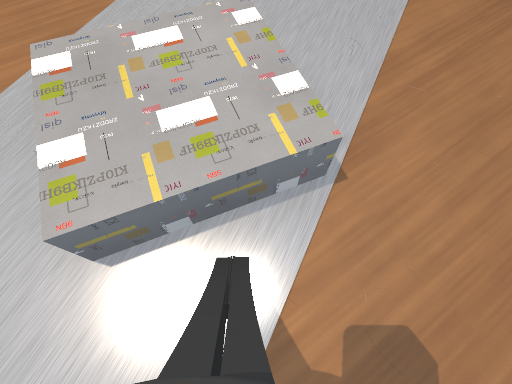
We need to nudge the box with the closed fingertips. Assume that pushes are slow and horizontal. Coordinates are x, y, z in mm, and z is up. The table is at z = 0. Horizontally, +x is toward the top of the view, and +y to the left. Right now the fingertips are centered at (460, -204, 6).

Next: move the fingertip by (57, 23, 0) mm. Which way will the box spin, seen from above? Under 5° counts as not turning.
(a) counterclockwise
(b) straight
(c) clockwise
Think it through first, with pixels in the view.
The push goes from (233, 263) to (197, 164).
In the view, it goes mostly up.
The center of mass is at (179, 110). Projected to the push's height, it's at (184, 124).
The push's line passes through the center of mass.
Pushing up, through the center of mass, slides it with almost no turn.
Answer: b

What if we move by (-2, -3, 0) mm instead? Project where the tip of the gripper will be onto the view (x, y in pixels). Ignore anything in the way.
(240, 267)
